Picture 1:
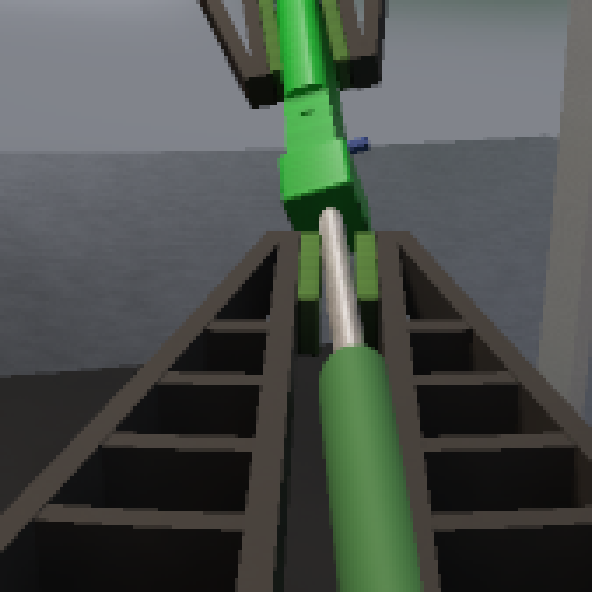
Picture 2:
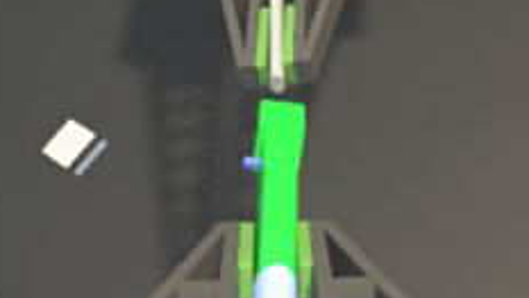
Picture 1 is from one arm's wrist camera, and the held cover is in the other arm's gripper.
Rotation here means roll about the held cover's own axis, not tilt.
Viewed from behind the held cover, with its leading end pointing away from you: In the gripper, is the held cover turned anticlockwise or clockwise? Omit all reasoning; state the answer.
Clockwise
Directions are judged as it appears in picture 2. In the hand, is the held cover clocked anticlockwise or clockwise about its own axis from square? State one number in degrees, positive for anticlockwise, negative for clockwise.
-8
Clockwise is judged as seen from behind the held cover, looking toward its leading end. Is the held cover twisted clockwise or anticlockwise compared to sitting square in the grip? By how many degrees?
8° clockwise
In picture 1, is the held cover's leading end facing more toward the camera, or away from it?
Toward
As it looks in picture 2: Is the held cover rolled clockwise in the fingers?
Yes
